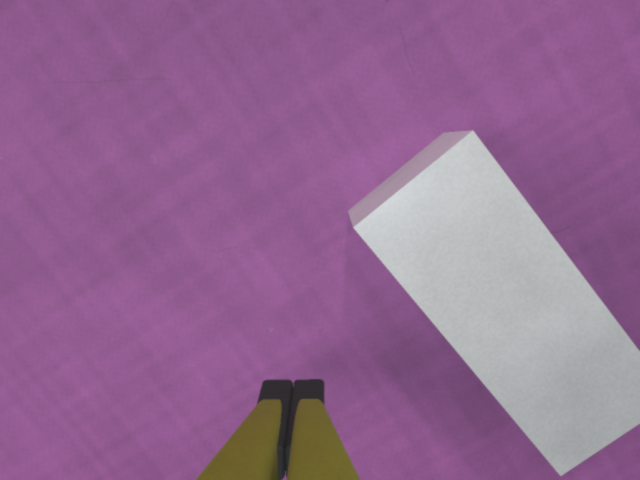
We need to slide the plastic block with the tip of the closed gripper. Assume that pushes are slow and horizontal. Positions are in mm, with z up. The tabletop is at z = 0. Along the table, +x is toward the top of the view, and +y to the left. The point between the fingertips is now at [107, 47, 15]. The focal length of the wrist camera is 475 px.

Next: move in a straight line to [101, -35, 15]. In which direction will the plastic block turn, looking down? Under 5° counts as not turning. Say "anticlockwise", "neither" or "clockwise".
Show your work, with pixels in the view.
The push goes from [293, 392] to [587, 414].
In the view, it goes mostly right.
The center of mass is at [500, 298].
The push's line passes below the center of mass.
Pushing right, below the center of mass, turns it counterclockwise.
Answer: anticlockwise
